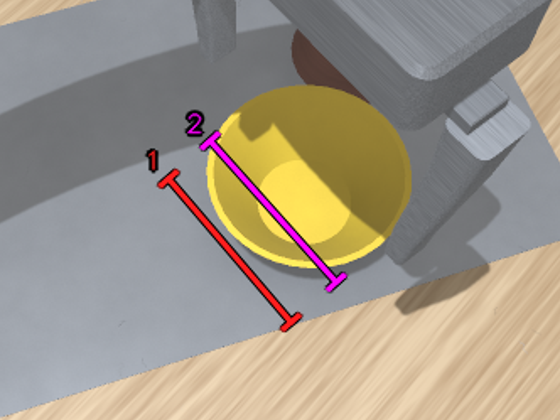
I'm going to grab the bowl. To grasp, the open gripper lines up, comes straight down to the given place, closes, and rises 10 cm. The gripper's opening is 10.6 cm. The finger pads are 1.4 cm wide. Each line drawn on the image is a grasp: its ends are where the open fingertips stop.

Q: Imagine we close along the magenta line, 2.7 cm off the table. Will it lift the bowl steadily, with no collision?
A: Yes
